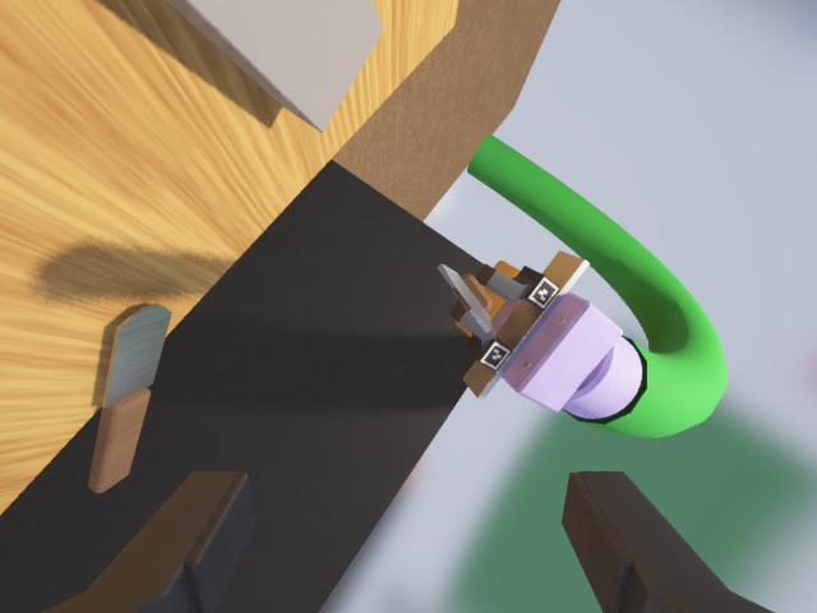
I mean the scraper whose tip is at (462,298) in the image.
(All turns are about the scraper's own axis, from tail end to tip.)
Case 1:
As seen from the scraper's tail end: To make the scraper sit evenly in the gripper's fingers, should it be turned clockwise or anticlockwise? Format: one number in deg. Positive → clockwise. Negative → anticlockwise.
18
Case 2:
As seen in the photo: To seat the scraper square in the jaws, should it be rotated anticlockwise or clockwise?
Anticlockwise
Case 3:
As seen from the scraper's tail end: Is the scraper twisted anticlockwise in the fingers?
Yes
